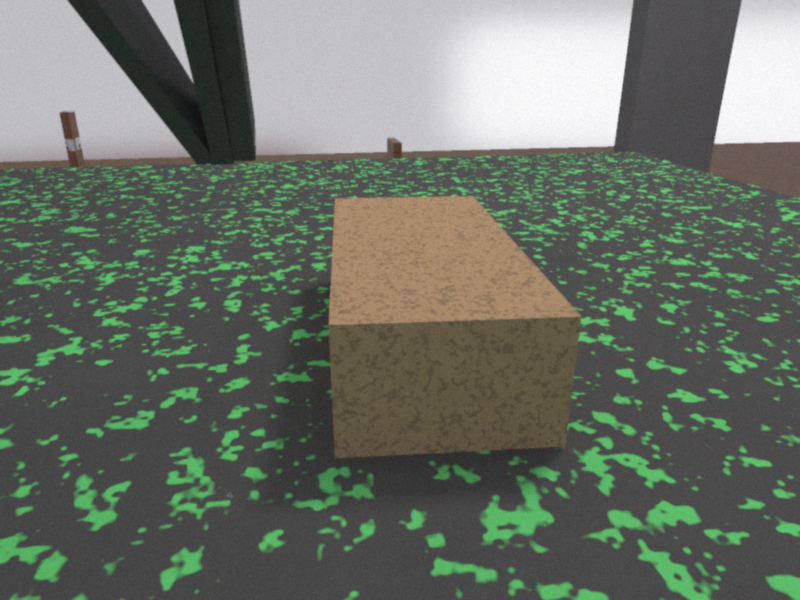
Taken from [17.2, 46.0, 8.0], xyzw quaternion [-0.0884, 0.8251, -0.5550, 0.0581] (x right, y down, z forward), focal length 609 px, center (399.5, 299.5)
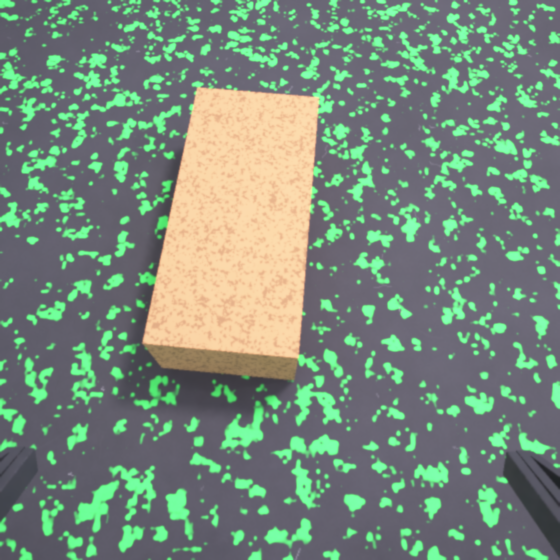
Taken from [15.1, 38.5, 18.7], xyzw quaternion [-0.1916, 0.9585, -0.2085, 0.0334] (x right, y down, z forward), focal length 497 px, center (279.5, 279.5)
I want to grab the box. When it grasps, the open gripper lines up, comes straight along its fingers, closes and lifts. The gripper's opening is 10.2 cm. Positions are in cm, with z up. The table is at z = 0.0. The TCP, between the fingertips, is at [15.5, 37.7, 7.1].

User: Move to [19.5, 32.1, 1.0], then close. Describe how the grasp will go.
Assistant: It's held firmly, and lifts cleanly.

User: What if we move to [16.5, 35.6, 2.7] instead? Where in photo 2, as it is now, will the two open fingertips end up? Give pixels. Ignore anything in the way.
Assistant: [106, 391] and [426, 394]

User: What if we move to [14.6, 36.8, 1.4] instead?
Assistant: [150, 455] and [461, 458]

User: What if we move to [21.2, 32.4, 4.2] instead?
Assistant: [17, 237] and [328, 241]
